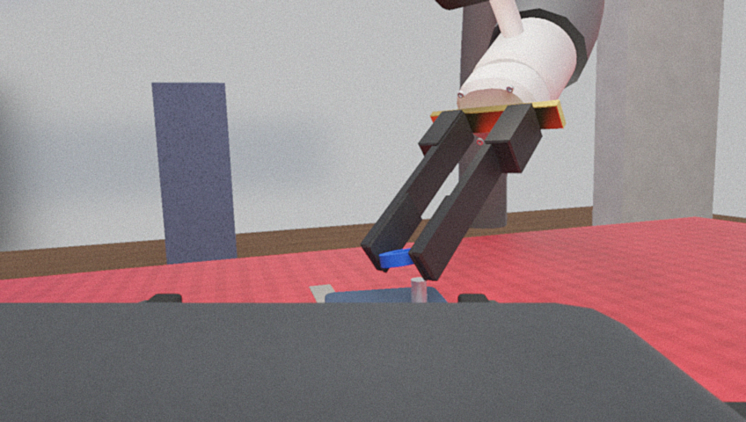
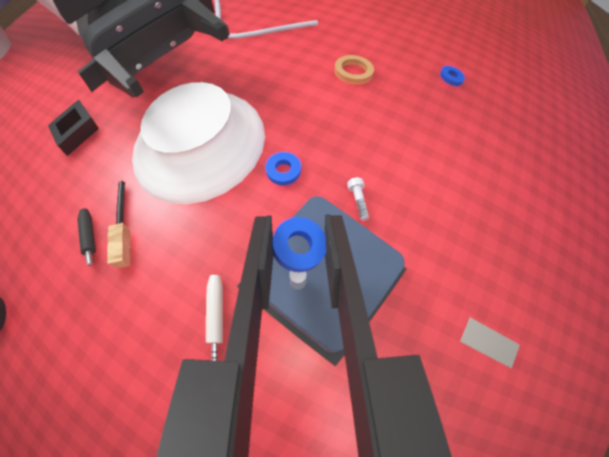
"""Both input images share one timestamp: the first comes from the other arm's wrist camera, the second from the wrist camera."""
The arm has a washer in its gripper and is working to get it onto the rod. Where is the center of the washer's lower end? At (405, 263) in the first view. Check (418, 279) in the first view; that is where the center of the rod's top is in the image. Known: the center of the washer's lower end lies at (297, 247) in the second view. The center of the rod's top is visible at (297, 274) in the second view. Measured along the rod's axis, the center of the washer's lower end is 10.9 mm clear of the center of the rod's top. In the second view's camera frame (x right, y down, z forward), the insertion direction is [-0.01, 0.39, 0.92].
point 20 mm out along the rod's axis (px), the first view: (417, 242)
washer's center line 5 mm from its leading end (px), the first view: (403, 253)
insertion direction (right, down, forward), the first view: [0.03, 0.99, 0.13]
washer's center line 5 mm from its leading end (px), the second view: (299, 243)
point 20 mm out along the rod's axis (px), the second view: (297, 263)
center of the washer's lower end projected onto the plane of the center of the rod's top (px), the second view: (297, 254)
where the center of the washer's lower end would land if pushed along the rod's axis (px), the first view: (405, 283)
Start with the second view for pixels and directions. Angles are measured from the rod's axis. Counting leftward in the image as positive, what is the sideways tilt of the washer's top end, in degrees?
-11°
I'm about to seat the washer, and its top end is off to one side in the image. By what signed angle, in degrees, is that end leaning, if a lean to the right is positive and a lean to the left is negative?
11°
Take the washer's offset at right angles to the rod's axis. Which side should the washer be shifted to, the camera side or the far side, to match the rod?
The camera side, 11 mm.
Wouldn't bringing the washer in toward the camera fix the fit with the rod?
Yes
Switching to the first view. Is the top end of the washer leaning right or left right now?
Left
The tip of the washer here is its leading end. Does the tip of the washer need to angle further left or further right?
Further left
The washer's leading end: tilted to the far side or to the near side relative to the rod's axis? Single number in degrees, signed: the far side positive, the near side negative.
-7
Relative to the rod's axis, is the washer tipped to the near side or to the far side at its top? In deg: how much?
7° to the far side
